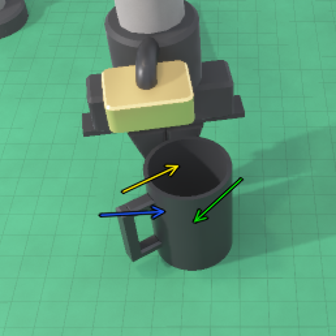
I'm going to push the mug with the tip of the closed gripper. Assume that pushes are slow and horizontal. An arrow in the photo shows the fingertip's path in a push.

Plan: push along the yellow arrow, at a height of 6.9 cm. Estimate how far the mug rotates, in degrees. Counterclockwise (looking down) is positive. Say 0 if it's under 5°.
-42
